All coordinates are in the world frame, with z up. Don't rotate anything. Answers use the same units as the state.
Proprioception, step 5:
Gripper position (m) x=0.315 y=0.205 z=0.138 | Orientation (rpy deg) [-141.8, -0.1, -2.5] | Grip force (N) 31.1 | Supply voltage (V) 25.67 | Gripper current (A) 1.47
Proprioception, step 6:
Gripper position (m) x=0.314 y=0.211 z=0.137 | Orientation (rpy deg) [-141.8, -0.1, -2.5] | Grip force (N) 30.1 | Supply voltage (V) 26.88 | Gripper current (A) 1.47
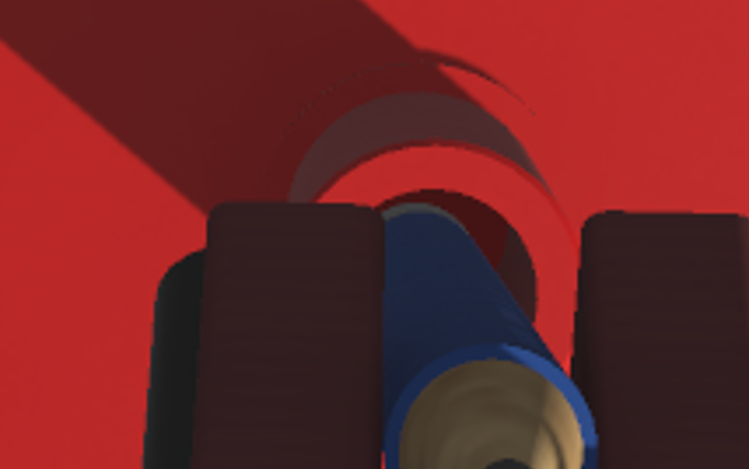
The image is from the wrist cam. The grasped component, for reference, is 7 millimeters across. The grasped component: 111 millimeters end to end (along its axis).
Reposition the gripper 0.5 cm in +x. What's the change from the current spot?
x=0.005 y=0.000 z=0.000
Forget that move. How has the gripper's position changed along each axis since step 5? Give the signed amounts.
x=-0.001 y=0.006 z=-0.001
